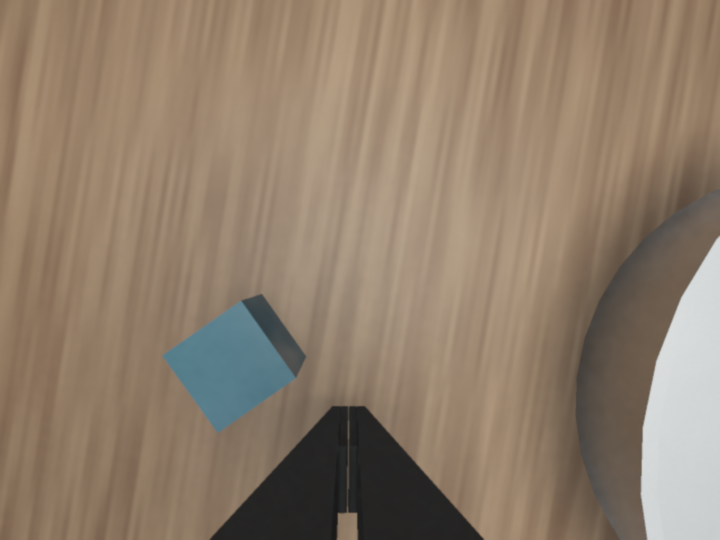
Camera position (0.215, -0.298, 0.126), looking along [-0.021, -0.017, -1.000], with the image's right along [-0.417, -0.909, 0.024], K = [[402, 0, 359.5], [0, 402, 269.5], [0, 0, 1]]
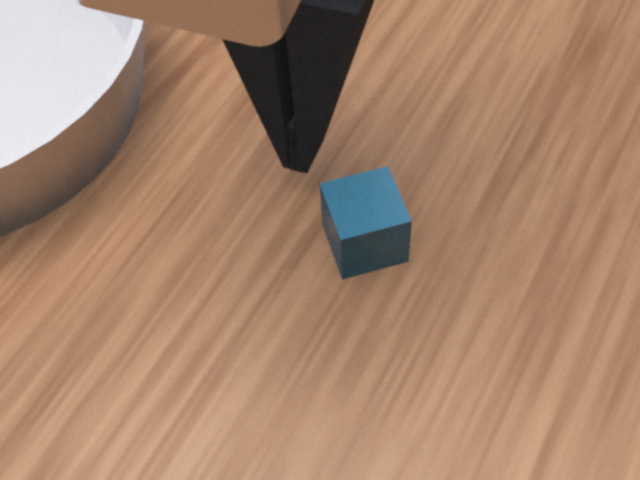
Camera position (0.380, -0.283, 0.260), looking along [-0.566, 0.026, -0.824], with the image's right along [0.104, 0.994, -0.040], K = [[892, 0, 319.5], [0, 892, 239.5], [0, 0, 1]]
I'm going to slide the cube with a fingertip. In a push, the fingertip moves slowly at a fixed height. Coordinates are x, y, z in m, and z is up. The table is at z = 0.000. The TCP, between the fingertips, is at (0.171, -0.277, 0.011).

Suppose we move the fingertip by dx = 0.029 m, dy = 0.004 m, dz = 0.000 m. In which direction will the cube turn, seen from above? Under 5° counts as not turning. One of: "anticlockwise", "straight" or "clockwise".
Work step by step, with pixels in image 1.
The push goes from (348, 433) to (294, 346).
In image 1, it goes mostly up.
The center of mass is at (242, 356).
The push's line passes right of the center of mass.
Pushing up, right of the center of mass, turns it counterclockwise.
Answer: anticlockwise
